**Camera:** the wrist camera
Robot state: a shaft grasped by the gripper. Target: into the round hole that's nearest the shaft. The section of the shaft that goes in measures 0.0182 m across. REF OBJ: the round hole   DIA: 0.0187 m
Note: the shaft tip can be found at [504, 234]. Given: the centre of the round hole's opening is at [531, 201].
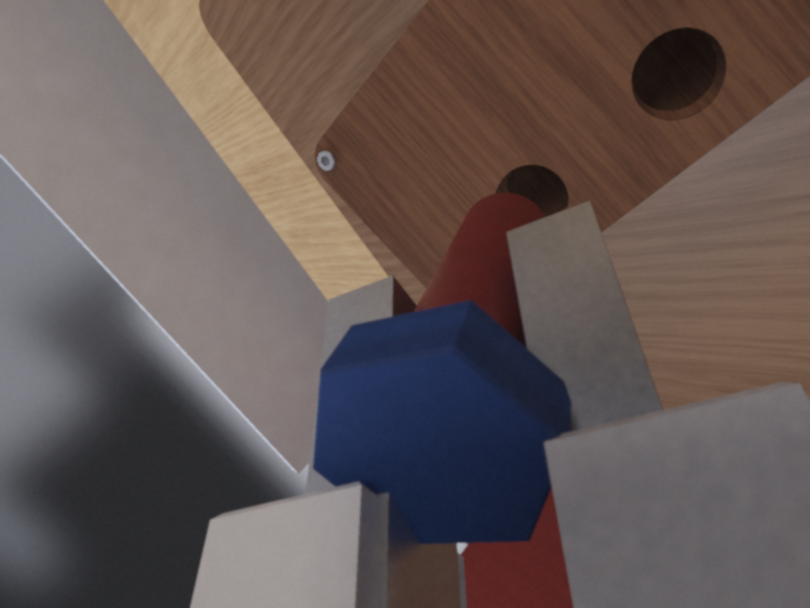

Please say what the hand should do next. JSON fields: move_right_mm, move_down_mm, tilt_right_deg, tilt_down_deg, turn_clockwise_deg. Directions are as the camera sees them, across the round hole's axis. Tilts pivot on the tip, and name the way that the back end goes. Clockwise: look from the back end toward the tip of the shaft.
{"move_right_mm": 0.5, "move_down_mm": 1.2, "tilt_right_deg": -4, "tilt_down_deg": -3, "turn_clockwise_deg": 0}

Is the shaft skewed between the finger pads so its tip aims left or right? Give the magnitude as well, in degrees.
5 degrees right
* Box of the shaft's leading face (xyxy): [462, 192, 549, 273]
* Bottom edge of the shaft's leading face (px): [501, 273]
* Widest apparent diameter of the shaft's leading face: 88 px
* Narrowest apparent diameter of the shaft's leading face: 81 px
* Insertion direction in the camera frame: [0.35, -0.41, 0.84]
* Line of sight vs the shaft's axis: 23 degrees
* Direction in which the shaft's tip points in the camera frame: [0.28, -0.47, 0.84]

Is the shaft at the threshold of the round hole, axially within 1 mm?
No
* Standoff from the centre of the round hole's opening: 32 mm
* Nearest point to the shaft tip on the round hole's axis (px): [506, 240]
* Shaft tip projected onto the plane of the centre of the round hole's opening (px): [529, 196]
